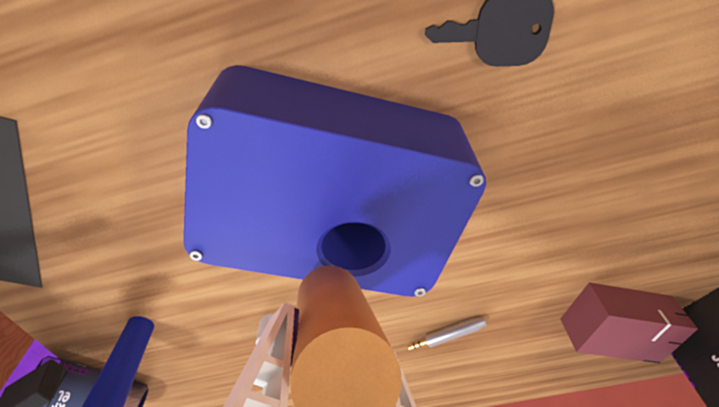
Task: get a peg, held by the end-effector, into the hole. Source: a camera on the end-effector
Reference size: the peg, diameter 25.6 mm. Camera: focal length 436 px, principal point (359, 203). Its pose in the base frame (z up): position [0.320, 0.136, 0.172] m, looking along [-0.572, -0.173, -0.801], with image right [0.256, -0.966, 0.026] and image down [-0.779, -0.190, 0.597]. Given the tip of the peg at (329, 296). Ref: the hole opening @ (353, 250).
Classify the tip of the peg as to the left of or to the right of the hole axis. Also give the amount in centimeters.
left, 0.98 cm

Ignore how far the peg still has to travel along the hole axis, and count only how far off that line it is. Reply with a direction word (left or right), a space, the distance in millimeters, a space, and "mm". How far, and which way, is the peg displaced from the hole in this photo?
left 9.8 mm

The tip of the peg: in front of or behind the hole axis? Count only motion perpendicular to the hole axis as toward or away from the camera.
behind

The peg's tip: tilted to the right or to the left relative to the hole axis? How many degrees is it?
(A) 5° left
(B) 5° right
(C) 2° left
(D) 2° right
A

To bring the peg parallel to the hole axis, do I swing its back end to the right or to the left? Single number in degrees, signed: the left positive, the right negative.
5
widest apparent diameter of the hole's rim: 65 px
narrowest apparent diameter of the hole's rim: 47 px

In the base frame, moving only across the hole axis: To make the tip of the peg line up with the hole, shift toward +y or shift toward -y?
-y
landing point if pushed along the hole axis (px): (330, 274)

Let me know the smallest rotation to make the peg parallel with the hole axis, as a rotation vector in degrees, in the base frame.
[3, -35, 0]

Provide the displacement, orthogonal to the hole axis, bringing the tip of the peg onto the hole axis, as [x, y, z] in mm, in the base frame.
[16.1, -6.3, 0.0]
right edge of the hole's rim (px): (385, 250)
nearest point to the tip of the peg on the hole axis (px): (354, 272)
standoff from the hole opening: 1.22 cm
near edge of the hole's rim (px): (354, 225)

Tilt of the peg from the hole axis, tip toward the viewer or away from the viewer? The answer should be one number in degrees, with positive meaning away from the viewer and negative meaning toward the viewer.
34

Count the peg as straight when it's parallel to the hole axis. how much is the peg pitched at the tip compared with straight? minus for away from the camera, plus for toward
-34°
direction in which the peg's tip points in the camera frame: [-0.12, -0.04, 0.99]
